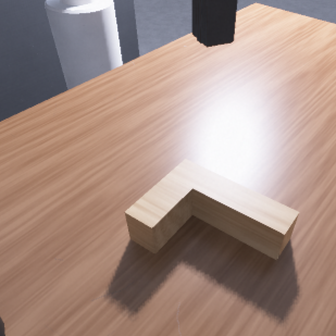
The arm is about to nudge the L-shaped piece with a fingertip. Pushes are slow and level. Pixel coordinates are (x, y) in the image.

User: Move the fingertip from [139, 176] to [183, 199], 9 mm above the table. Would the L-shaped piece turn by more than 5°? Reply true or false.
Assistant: false
